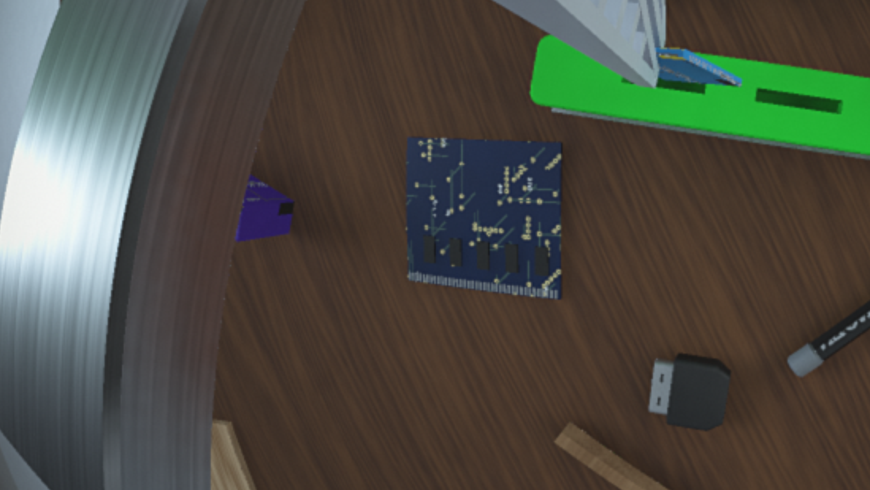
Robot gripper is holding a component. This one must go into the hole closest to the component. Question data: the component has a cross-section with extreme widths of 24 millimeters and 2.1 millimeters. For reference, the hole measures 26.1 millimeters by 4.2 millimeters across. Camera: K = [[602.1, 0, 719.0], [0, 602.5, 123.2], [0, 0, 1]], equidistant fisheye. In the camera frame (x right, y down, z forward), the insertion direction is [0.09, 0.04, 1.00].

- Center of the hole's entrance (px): (663, 81)
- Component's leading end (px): (702, 79)
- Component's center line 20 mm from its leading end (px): (665, 62)
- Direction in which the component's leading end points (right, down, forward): [0.43, 0.15, 0.89]
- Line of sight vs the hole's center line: 12°
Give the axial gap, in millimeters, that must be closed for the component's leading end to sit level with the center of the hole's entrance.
Unclear when looking along the axis: about 11 to 30 mm. A look from the side would settle it.
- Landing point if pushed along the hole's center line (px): (708, 84)
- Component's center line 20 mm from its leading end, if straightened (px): (692, 70)
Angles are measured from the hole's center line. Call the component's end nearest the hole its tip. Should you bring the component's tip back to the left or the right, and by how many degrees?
The left, 20°
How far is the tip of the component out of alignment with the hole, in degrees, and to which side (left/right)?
20 degrees, right
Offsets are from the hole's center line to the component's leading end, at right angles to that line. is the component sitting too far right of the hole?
yes
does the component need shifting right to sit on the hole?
no
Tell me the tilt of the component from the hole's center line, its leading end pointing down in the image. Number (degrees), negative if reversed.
6
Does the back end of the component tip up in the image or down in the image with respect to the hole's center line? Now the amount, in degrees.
Up, 6°
